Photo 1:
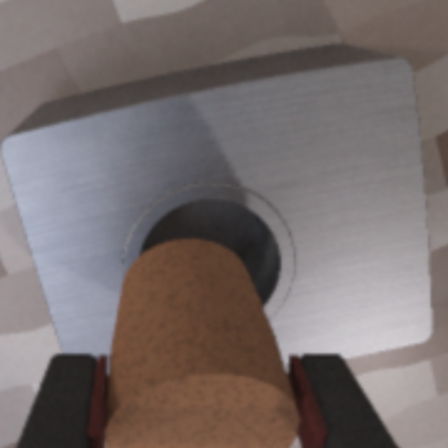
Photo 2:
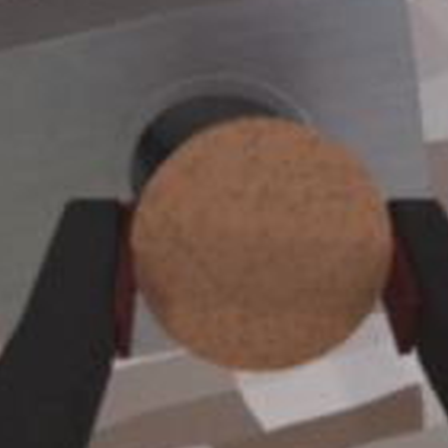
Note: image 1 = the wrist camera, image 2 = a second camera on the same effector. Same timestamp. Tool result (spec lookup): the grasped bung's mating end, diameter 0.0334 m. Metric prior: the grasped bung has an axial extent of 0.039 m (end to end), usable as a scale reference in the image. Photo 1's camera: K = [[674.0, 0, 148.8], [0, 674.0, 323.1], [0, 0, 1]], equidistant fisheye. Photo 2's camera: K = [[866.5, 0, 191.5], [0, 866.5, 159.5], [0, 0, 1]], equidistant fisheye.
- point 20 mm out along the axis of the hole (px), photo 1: (218,304)
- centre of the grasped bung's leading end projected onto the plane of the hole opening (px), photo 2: (250,171)
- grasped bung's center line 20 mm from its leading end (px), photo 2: (257,220)
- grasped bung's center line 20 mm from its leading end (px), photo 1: (193,357)
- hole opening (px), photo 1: (210,268)
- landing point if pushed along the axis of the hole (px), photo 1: (183,271)
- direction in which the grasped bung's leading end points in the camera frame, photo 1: [-0.04, -0.71, 0.70]
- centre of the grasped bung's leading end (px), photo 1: (185,289)
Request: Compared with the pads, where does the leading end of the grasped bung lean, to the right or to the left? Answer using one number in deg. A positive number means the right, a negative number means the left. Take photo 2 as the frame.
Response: 2
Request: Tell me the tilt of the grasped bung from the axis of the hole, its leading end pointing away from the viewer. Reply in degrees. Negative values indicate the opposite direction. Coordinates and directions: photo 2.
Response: 19
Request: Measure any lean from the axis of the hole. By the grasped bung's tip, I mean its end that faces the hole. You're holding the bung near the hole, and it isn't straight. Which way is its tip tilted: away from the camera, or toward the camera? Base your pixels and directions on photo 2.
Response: away
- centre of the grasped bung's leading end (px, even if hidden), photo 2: (253,197)
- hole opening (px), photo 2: (217,175)
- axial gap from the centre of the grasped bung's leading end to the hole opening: 10.2 mm
